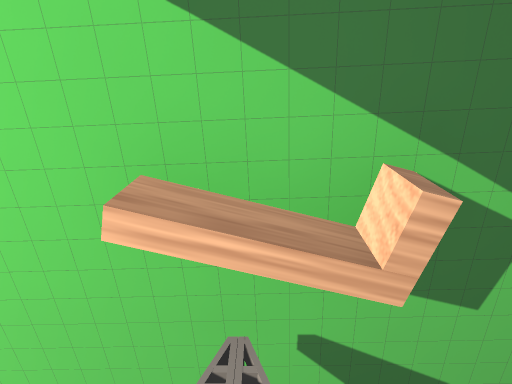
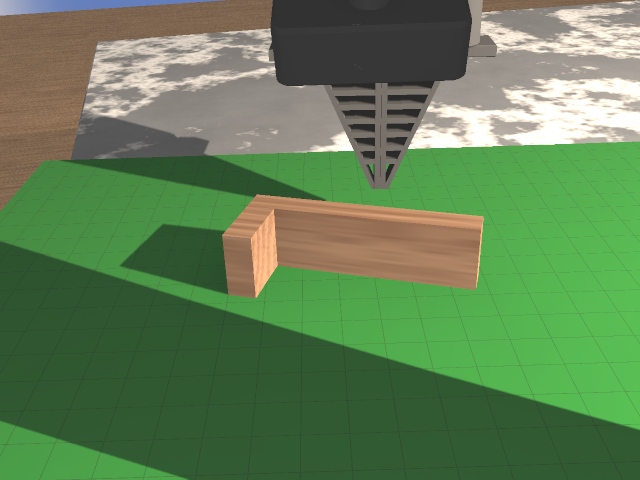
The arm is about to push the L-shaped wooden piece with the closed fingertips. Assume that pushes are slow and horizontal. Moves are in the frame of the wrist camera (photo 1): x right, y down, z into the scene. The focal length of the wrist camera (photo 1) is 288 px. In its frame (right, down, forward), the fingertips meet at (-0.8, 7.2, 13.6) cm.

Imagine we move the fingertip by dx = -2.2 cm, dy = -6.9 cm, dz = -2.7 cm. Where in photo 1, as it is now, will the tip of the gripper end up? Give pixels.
(175, 200)

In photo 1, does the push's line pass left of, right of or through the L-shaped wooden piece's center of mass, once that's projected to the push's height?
Left of it

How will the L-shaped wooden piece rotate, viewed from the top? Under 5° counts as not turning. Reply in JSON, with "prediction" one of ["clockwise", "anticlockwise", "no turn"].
{"prediction": "clockwise"}

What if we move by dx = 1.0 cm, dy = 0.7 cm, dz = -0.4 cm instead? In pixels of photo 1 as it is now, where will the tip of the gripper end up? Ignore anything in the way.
(259, 366)

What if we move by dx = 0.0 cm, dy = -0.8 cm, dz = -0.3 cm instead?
(238, 330)
